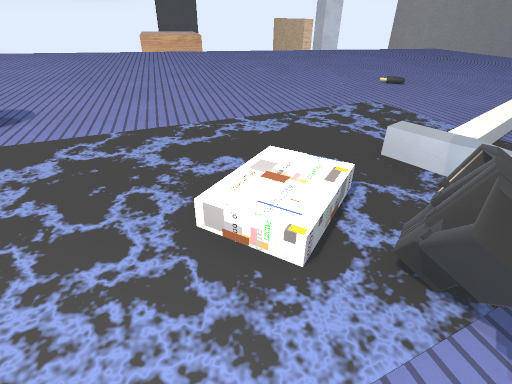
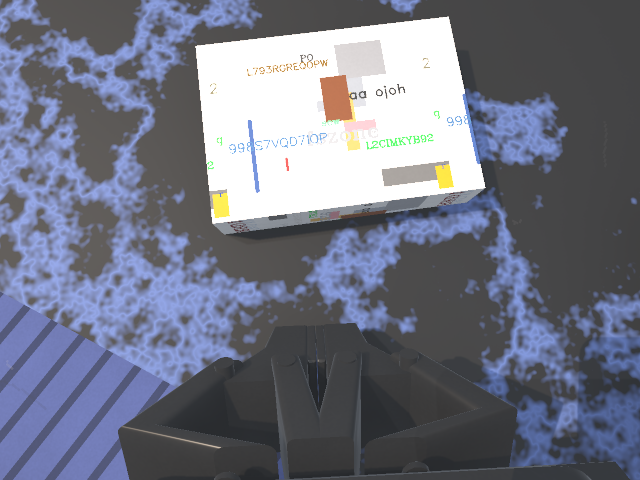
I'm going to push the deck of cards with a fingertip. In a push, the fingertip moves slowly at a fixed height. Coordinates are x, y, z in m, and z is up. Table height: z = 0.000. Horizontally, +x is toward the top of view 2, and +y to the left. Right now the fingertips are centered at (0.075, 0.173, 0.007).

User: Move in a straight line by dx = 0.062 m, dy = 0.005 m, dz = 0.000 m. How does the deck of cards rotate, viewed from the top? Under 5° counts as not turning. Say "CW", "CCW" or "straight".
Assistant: CW

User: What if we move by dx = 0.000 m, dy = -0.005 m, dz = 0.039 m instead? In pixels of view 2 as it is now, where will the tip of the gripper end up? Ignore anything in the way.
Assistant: (339, 373)
